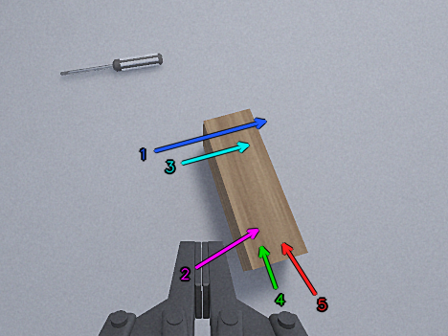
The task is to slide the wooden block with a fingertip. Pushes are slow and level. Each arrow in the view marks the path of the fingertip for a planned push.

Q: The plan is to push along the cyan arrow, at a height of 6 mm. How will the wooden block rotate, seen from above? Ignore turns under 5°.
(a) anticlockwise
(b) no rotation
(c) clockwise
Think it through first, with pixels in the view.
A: The push goes from (182, 163) to (247, 145).
In the view, it goes mostly right.
The center of mass is at (246, 190). Projected to the push's height, it's at (243, 196).
The push's line passes above the center of mass.
Pushing right, above the center of mass, turns it clockwise.
Answer: c
